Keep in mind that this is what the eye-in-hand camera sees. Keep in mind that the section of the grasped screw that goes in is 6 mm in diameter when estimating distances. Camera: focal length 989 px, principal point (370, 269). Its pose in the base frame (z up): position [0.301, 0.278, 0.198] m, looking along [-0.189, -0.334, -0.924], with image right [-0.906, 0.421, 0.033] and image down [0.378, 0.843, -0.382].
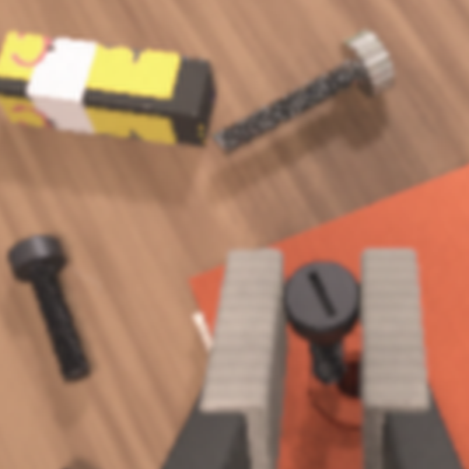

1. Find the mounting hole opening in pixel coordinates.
(355, 377)
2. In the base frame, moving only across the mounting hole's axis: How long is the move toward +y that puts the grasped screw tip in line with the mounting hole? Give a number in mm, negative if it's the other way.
+2.2
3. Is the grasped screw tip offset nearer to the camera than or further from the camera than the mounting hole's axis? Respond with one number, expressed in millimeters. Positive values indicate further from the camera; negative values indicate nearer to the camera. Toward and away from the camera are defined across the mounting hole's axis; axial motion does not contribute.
+0.2
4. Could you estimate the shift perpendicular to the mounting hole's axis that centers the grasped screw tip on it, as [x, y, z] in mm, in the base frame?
[-4.2, 2.2, 0.0]
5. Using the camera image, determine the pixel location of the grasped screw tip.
(328, 369)
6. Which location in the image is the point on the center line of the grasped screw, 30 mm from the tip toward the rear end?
(322, 296)
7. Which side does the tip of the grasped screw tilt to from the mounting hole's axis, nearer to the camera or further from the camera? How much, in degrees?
Nearer, 3.7°
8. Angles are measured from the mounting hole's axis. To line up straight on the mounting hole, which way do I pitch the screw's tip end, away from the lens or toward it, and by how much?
Away from the lens, 3.7°
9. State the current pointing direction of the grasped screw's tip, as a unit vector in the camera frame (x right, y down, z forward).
[-0.01, 0.44, 0.90]
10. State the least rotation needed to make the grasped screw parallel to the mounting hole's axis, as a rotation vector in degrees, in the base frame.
[-4, 0, 0]
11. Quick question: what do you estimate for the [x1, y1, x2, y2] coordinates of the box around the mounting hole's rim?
[334, 357, 376, 397]
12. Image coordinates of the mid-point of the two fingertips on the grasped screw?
(323, 300)
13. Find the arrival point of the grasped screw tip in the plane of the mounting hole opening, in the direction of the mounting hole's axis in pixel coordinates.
(328, 375)
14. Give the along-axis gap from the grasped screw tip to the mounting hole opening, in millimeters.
4.0 mm
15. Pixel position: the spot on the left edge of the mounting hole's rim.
(334, 377)
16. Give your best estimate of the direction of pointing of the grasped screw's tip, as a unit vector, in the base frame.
[0.00, 0.07, -1.00]
